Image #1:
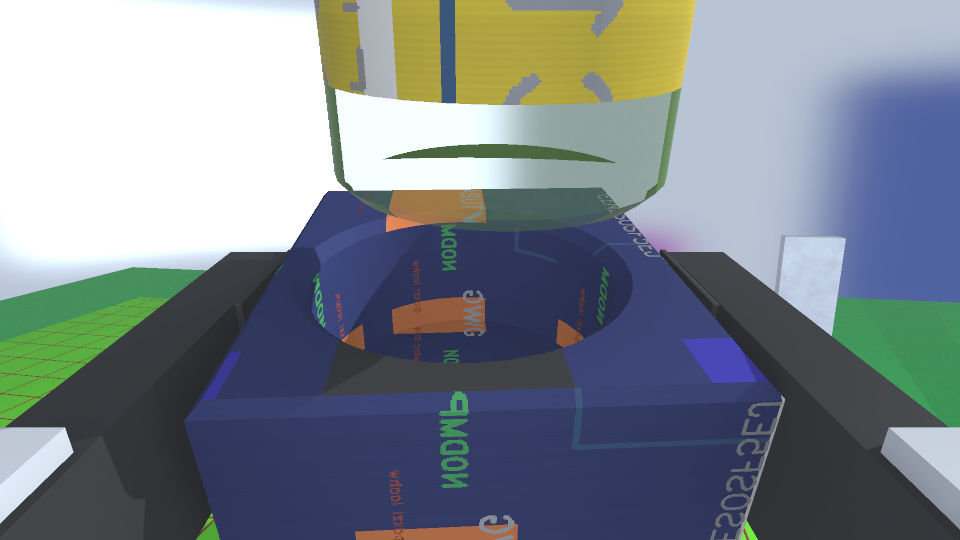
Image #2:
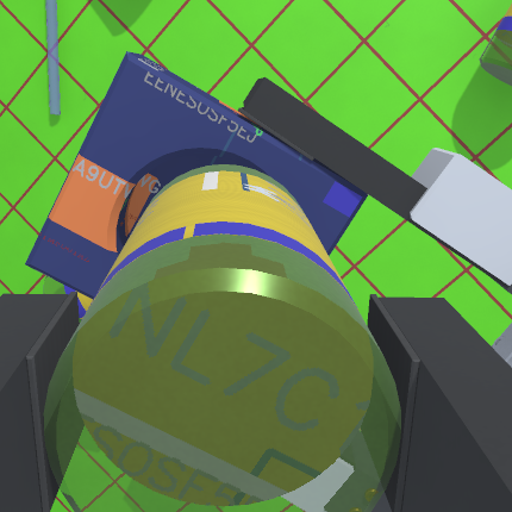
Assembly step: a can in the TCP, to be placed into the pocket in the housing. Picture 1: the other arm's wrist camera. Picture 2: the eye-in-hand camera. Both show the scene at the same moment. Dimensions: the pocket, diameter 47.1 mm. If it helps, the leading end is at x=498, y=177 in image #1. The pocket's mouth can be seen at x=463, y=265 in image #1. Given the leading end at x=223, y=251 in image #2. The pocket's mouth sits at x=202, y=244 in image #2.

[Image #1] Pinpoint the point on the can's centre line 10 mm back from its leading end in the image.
x=500, y=101

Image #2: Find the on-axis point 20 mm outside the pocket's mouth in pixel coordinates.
x=199, y=266

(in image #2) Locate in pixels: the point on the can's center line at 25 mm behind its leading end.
x=223, y=283

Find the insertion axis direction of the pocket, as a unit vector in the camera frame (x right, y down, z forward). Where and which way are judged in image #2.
[0.00, -0.34, 0.94]

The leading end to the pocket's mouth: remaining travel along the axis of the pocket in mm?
15.1 mm

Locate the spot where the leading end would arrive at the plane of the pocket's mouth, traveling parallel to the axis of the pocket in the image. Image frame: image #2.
x=224, y=236

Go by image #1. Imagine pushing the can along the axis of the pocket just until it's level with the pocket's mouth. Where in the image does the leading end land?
x=496, y=276

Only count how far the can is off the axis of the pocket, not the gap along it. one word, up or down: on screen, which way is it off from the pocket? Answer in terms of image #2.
up

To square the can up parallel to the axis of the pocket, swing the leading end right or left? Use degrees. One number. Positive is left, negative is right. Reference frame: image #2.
0
